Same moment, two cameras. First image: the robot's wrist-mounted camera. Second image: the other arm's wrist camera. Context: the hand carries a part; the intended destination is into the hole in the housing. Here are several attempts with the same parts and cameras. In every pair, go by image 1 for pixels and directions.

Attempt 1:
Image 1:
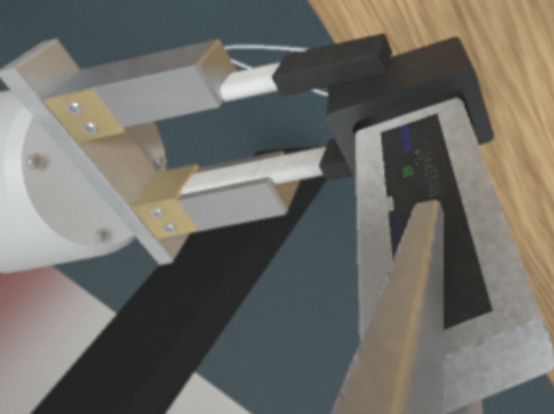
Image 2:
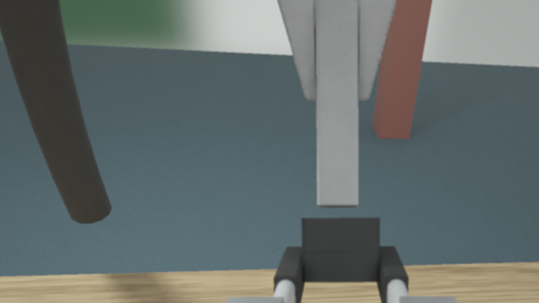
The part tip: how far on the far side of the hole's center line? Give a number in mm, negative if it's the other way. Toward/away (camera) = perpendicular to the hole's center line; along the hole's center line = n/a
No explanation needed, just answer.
-1.0
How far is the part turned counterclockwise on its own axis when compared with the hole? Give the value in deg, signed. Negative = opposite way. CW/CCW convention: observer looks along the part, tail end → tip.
0
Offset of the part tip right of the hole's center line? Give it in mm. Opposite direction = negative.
-0.2
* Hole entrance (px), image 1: (415, 128)
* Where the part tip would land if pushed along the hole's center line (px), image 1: (413, 125)

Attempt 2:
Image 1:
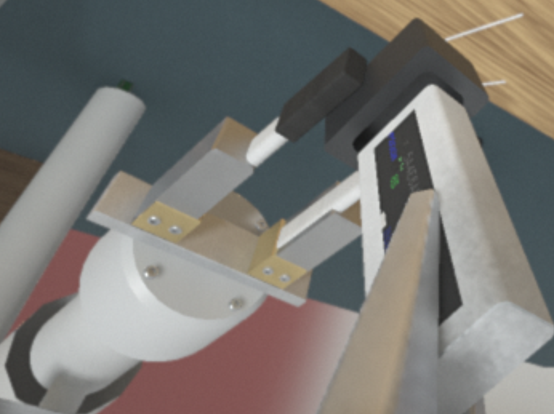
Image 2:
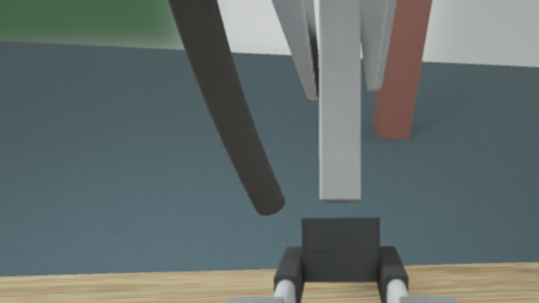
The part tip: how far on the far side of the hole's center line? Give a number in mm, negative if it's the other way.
-0.4
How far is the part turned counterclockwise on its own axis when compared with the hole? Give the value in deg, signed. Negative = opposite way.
0
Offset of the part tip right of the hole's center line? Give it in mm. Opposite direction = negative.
0.4
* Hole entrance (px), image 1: (408, 122)
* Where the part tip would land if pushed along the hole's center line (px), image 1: (409, 121)
